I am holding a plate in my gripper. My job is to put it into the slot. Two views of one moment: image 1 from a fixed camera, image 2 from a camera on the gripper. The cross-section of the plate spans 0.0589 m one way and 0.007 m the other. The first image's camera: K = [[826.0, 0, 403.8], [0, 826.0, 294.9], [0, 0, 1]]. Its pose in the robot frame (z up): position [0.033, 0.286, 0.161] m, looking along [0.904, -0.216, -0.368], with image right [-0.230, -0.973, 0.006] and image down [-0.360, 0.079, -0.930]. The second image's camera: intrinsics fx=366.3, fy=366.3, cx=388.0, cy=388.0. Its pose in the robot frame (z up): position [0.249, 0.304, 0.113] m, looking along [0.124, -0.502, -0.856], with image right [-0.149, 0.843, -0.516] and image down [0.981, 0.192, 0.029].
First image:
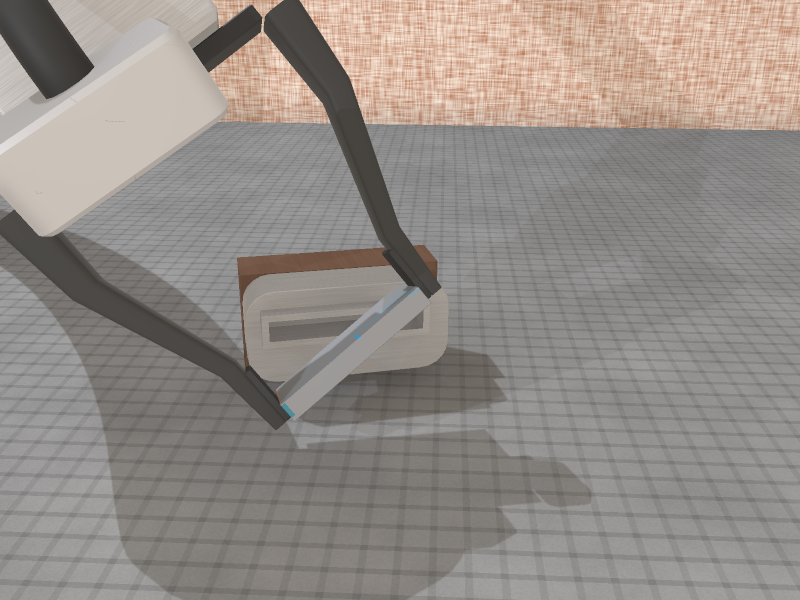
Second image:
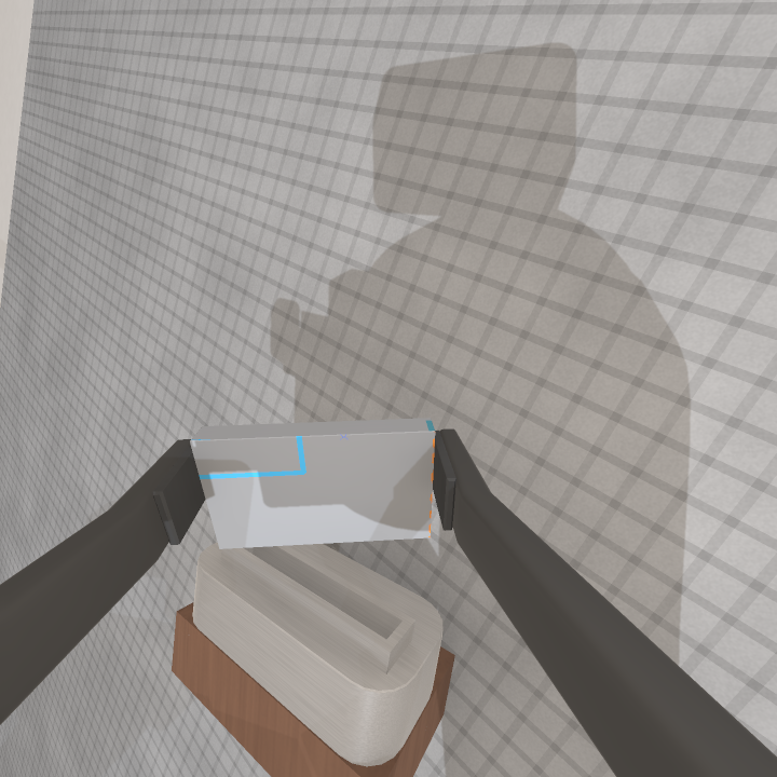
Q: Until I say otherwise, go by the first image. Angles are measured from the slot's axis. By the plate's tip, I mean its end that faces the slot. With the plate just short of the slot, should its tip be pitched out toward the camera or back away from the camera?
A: Out toward the camera
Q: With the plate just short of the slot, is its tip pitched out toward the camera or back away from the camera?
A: Back away from the camera
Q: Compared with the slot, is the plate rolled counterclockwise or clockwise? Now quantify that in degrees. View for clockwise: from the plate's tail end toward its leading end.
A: Counterclockwise, 36 deg
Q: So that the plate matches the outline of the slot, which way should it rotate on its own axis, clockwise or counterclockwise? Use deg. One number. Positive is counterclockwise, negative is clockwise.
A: -36
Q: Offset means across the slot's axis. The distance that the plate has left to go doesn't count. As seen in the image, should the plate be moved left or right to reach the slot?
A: Right
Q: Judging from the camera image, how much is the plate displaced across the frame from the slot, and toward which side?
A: 4.0 mm toward the left
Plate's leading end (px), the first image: (343, 343)
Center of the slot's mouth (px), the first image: (347, 325)
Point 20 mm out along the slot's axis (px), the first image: (357, 347)
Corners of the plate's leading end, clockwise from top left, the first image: (275, 389), (398, 284), (409, 299), (288, 403)
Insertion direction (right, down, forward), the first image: [-0.23, -0.36, 0.90]
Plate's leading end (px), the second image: (327, 534)
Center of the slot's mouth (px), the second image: (309, 577)
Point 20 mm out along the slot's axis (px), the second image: (318, 515)
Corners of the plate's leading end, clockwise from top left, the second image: (228, 530), (426, 520), (430, 538), (219, 549)
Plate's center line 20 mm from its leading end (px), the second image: (321, 478)
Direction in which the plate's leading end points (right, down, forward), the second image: [0.01, 0.91, 0.41]
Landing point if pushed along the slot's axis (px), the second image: (320, 583)
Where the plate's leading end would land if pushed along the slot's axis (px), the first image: (337, 327)
